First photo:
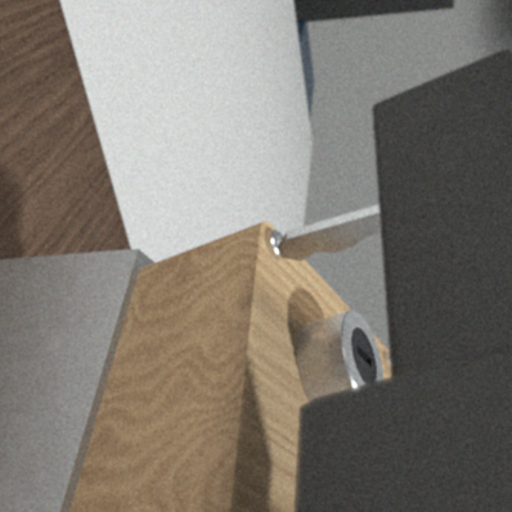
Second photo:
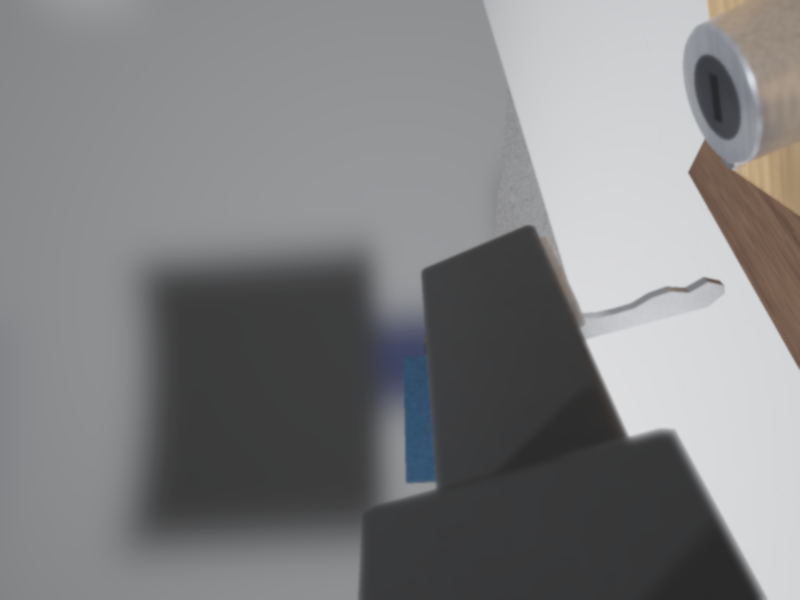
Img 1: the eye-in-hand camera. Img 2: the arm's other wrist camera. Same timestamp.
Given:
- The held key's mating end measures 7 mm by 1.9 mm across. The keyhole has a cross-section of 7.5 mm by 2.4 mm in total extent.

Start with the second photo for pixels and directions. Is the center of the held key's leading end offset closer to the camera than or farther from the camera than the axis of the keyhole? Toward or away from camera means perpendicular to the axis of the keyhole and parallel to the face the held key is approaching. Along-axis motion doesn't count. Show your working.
The second photo: leading end at (722, 286), keyhole at (716, 98)
The first photo: leading end at (280, 251), keyhole at (364, 356)
Let g be the gap along the axis, d the offset away from the second photo's camera, and s the offset downward in the second photo
s ≈ 29.9 mm
In the second photo it looks 8.6 mm out along the axis: 0.93 g + 0.36 d - 0.07 s = 8.6
In the first photo it looks -22.0 mm across the axis (down is positive): -0.99 d + 0.1 s = -22.0
Solving: g = 1.7 mm, d = 25.2 mm
So: Farther
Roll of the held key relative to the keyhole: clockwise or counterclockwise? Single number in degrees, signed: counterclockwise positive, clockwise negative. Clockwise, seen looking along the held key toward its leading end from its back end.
-2
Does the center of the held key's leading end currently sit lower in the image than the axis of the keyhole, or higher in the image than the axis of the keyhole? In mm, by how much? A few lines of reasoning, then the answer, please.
Leading end at (722, 286), keyhole at (716, 98)
Gap along the axis ≈ 1.7 mm
Pushed straight in, it lands at (732, 283)
Its miss has a component of 175.3 px down in the image
Scale that way ≈ 5.86 px/mm
Offset = 175.3 / 5.86 = 29.9 mm
So: 29.9 mm lower
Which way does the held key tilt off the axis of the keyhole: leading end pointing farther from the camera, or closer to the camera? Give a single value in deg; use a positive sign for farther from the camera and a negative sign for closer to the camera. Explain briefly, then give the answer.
If it were straight, the held key would be seen about 74° from end-on
It's seen about 70° from end-on
Its back end leans 74 - 70 = 4° closer to the camera, so its leading end points farther from the camera
So: 4
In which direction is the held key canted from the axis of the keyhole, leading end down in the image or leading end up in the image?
Down
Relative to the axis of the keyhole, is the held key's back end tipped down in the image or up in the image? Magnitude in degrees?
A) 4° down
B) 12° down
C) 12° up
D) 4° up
D
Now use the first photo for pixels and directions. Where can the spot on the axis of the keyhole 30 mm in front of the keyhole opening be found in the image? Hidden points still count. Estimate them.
(492, 319)
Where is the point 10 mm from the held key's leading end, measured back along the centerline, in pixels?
(329, 237)
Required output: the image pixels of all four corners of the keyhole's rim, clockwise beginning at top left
(356, 343), (371, 358), (371, 368), (357, 353)
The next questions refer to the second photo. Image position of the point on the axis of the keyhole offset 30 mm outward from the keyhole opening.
(520, 185)
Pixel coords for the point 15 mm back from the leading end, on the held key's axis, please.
(642, 308)
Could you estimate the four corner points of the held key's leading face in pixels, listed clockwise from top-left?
(719, 280), (725, 285), (724, 293), (719, 287)
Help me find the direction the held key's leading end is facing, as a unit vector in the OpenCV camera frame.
[0.93, -0.29, -0.23]
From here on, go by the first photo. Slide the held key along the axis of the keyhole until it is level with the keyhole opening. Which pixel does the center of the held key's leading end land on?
(272, 253)
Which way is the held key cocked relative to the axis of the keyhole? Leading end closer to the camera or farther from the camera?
Closer
